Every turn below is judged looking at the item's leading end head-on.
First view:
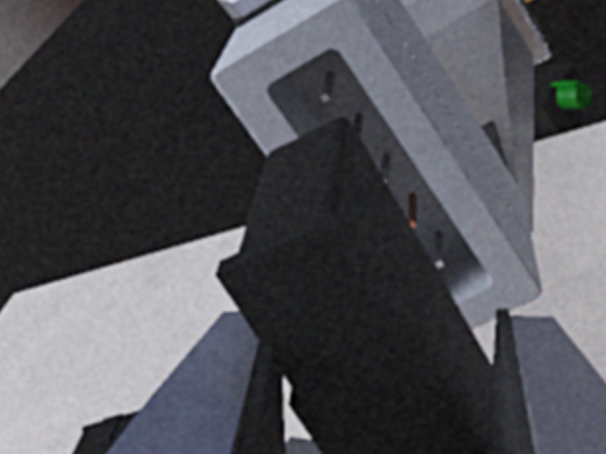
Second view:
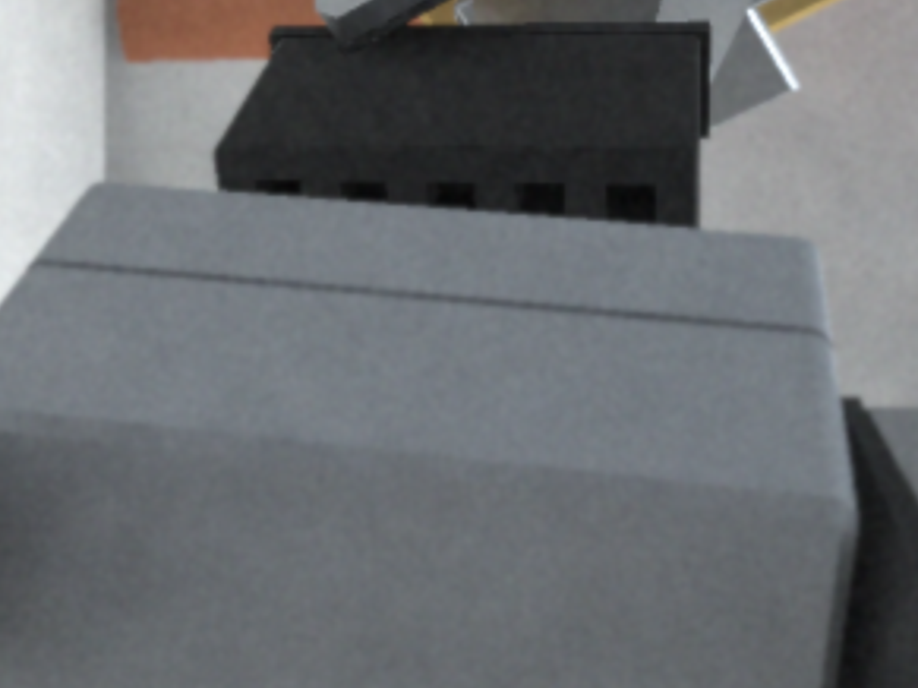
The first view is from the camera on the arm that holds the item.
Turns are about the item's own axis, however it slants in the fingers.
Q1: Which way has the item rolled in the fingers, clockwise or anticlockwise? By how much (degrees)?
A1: 28° clockwise
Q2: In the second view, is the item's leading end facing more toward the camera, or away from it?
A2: toward
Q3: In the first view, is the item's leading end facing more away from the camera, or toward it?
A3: away
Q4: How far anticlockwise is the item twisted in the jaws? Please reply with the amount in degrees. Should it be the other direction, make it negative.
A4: -28
